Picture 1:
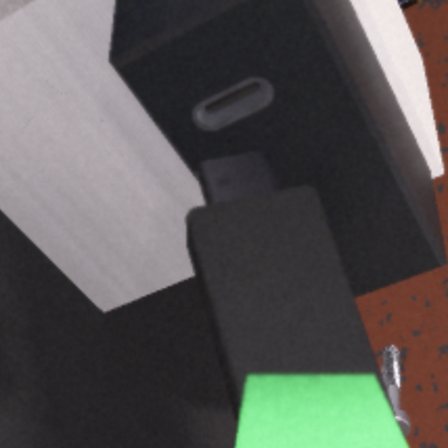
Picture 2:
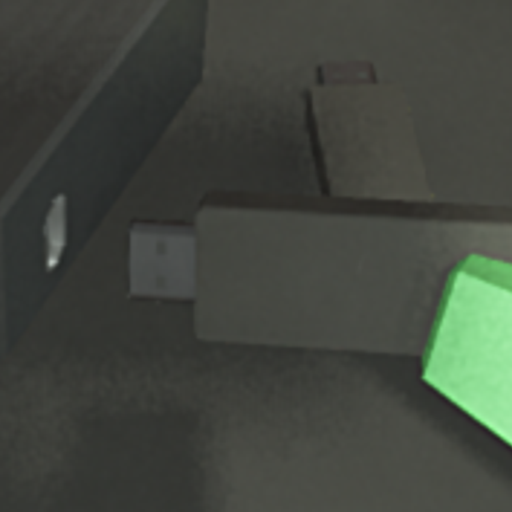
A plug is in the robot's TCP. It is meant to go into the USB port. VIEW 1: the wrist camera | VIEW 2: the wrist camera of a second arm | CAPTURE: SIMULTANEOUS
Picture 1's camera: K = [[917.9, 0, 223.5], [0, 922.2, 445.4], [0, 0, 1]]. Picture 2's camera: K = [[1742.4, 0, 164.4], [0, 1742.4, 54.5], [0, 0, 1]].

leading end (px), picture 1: (231, 161)
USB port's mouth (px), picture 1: (232, 104)
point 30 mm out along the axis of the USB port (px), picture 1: (234, 307)
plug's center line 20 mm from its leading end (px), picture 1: (282, 319)
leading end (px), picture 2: (130, 259)
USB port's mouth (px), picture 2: (55, 233)
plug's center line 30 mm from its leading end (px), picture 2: (434, 278)
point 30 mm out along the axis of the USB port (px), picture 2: (331, 344)
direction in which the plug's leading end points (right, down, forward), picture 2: [-0.98, -0.04, 0.17]
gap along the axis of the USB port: 8.0 mm
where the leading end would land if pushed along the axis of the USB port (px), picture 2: (60, 231)
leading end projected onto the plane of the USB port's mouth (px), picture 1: (231, 114)
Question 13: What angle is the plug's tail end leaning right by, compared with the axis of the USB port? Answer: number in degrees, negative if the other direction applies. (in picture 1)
14
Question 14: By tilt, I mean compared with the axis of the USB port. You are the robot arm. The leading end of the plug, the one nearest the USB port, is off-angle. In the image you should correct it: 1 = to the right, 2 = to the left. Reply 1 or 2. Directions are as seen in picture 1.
1
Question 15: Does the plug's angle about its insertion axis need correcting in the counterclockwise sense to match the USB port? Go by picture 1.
Yes.
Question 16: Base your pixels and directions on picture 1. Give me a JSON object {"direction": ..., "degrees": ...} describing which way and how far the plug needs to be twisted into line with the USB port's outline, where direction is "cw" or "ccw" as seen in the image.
{"direction": "ccw", "degrees": 30}
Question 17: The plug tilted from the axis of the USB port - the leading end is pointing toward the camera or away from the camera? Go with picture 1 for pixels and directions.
toward
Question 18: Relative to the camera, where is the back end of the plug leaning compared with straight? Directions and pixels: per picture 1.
Away from the camera
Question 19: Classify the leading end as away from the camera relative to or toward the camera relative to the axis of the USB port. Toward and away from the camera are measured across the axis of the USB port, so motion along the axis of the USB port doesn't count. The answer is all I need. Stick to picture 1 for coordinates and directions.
away
